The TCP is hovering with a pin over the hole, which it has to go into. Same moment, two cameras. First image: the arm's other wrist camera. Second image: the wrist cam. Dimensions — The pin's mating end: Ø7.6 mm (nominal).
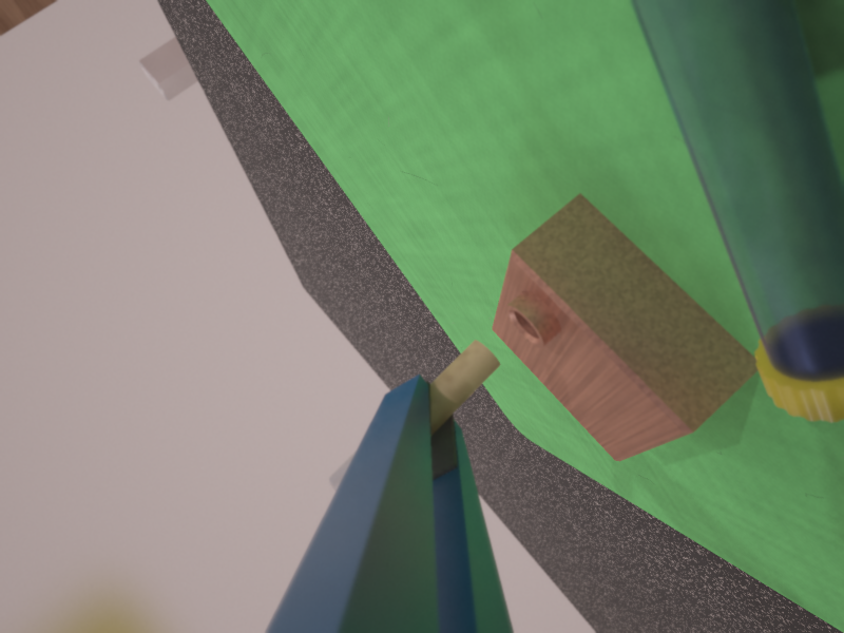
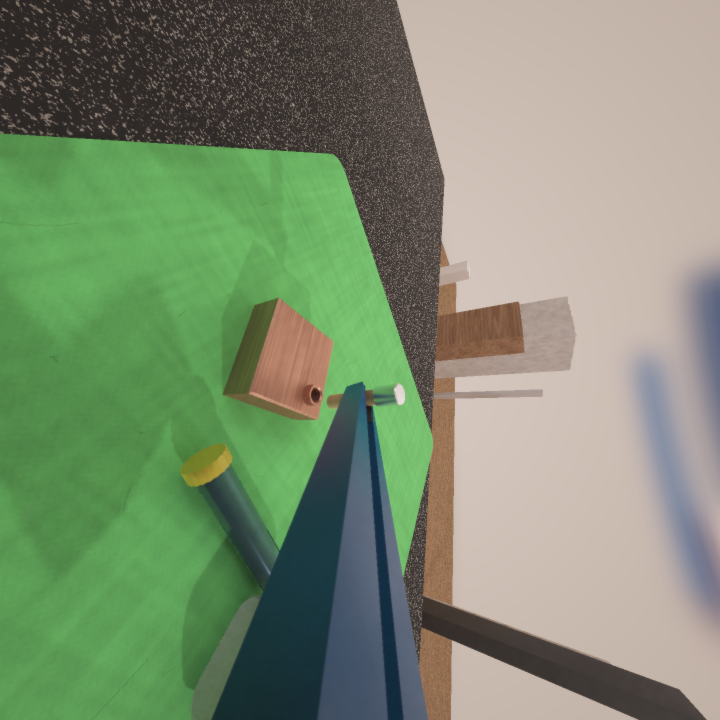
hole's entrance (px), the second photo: (316, 394)
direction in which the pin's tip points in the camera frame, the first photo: [0.71, -0.69, 0.15]
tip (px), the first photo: (487, 352)
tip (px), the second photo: (331, 401)
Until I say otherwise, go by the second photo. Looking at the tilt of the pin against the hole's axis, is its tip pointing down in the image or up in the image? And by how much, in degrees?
down, 4°
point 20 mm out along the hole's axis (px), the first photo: (455, 385)
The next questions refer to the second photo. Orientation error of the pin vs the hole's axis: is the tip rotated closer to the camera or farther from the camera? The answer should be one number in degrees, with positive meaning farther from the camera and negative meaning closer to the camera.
3
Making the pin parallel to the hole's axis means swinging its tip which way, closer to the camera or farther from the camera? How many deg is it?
closer, 3°
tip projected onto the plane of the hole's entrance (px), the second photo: (315, 402)
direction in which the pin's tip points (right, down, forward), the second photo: [-0.82, 0.17, 0.55]
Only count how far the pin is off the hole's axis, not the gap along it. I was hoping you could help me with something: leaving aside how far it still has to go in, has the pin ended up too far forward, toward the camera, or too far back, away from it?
forward
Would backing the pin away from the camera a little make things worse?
No
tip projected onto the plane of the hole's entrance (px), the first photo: (525, 320)
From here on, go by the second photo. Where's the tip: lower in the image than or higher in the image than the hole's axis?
lower
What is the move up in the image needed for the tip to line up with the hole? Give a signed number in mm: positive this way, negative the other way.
4.1
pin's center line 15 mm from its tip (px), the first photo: (437, 403)
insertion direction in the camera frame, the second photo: [-0.85, 0.10, 0.51]
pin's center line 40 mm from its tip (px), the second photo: (397, 394)
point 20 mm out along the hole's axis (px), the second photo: (345, 393)
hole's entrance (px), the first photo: (524, 326)
